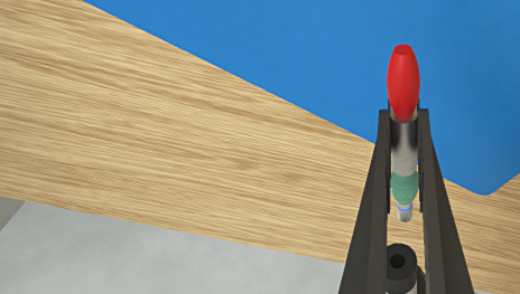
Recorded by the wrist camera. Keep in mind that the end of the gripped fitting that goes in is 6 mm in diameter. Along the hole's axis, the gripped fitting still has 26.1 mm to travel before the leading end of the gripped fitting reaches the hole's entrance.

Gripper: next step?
Move the gripped fitting 3.3 mm left and 2.6 mm to the near side. Then push it straight in.
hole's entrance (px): [397, 261]
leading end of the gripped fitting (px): [405, 215]
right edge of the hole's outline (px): [405, 260]
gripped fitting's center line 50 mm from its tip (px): [403, 120]
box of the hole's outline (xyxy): [389, 254, 405, 268]
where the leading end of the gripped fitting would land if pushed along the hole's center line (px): [405, 254]
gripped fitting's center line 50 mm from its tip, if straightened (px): [404, 120]
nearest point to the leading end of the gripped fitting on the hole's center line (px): [396, 222]
